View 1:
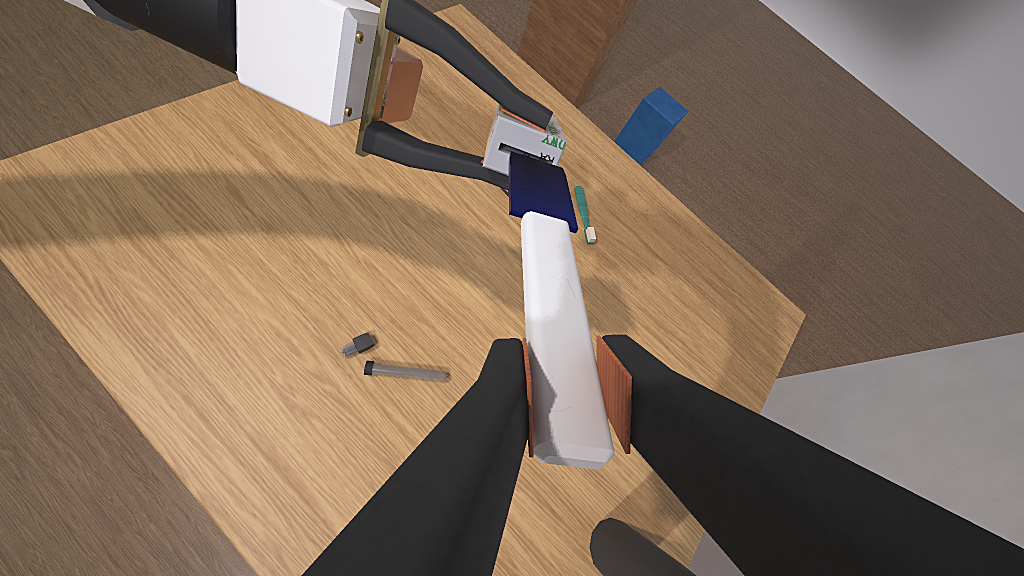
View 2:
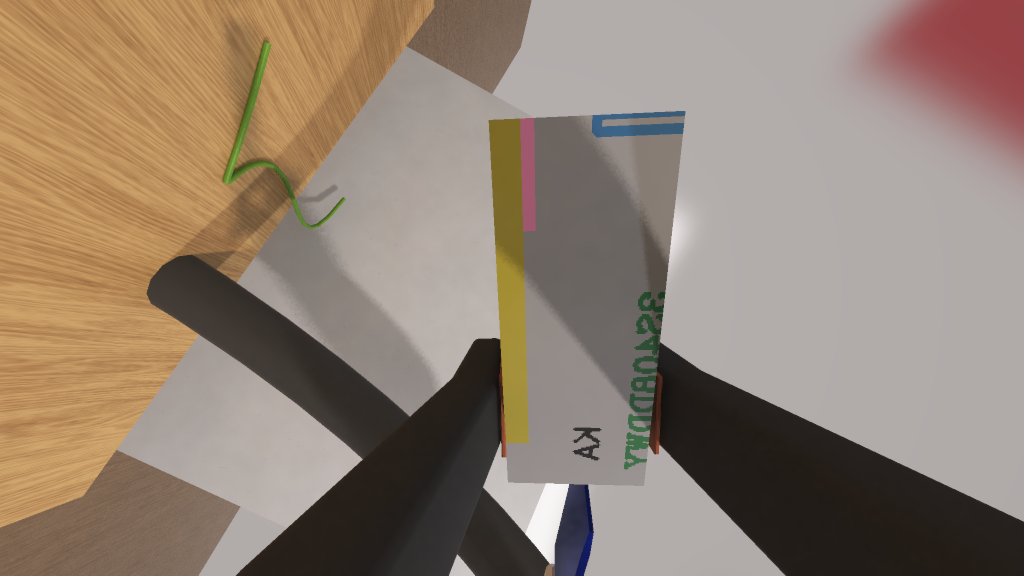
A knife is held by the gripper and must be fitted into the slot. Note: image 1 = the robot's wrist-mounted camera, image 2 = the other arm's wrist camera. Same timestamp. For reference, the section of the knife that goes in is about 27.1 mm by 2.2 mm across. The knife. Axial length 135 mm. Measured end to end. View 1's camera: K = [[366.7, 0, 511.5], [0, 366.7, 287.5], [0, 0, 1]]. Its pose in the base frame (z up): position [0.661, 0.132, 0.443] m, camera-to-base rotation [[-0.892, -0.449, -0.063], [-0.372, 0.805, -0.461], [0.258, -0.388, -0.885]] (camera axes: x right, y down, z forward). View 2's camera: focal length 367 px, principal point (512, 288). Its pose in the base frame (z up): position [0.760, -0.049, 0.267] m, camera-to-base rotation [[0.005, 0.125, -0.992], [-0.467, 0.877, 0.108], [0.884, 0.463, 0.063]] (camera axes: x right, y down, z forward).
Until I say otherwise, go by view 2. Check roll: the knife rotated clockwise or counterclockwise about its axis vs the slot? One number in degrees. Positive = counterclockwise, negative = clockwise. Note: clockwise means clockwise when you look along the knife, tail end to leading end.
1.2
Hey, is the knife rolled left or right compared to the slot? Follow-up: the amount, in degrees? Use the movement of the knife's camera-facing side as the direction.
Left, 1.2°
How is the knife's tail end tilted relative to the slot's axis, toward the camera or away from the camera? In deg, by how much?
Away, 2.3°
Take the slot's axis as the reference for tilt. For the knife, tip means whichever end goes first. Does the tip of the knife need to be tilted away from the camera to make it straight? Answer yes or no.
yes
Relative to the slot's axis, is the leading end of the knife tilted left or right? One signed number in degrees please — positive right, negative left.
8.7
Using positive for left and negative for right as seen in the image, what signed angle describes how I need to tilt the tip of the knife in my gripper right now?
8.7°
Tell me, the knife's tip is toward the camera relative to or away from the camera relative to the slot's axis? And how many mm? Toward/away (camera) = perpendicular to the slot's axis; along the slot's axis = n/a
Away, 3.3 mm
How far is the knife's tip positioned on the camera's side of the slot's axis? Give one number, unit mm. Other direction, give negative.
-3.3
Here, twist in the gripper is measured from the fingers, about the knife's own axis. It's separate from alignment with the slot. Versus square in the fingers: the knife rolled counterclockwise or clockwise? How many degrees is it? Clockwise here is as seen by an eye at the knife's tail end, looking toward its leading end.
Clockwise, 20.2°
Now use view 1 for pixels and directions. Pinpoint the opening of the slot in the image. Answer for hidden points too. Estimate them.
(525, 155)
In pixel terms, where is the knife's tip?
(536, 160)
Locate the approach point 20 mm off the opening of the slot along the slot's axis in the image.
(526, 168)
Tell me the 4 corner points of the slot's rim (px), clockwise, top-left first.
(500, 142), (552, 161), (549, 168), (498, 150)
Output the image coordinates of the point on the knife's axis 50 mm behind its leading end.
(544, 222)
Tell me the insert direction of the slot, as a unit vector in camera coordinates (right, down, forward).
[0.00, -0.59, 0.81]
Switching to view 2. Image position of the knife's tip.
(586, 484)
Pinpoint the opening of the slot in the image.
(566, 421)
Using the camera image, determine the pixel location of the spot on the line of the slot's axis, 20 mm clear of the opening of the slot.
(565, 482)
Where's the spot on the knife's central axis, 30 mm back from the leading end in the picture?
(568, 552)
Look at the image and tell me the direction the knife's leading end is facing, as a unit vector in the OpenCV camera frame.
[0.11, -0.91, -0.40]
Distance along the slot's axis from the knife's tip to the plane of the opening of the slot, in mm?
23.4 mm
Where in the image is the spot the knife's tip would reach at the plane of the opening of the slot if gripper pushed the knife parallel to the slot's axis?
(589, 415)
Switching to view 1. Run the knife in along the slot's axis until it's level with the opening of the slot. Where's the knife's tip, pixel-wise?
(534, 146)
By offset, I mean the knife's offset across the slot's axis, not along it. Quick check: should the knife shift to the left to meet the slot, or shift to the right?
It should shift to the left.
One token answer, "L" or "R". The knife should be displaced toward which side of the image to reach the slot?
L
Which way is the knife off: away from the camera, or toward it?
toward
